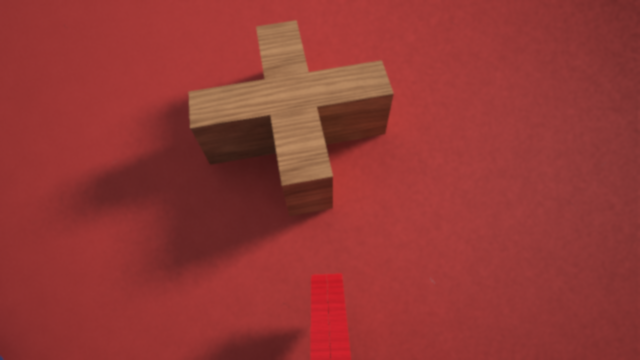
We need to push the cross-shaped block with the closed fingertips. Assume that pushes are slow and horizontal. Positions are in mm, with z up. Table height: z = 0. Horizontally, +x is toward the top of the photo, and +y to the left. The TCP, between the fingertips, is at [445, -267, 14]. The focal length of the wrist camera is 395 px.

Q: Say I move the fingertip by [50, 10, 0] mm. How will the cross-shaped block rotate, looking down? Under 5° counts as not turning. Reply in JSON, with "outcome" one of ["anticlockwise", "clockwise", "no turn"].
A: {"outcome": "no turn"}

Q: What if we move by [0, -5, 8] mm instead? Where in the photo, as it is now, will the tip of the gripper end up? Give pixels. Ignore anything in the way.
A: [342, 284]

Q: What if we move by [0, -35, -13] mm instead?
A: [413, 295]

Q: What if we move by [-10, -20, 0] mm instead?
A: [383, 315]

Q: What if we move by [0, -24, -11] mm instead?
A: [387, 294]
